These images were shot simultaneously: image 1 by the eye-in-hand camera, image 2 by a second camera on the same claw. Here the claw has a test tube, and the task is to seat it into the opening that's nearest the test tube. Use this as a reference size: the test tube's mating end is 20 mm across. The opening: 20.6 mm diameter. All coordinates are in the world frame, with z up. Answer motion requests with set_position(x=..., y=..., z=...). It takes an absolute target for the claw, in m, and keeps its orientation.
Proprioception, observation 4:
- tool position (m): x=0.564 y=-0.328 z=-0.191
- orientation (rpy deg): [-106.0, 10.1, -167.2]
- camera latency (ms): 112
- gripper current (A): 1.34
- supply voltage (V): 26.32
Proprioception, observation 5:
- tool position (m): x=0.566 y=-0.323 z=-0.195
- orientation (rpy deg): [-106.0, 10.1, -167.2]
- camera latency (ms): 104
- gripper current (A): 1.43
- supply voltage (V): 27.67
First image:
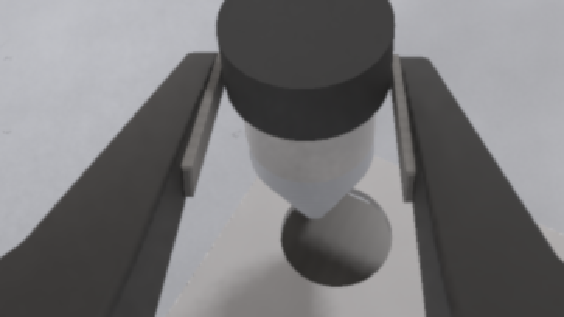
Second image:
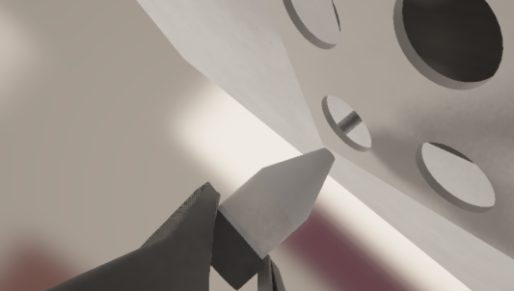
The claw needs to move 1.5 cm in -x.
set_position(x=0.551, y=-0.323, z=-0.195)
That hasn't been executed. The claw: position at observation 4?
x=0.564 y=-0.328 z=-0.191
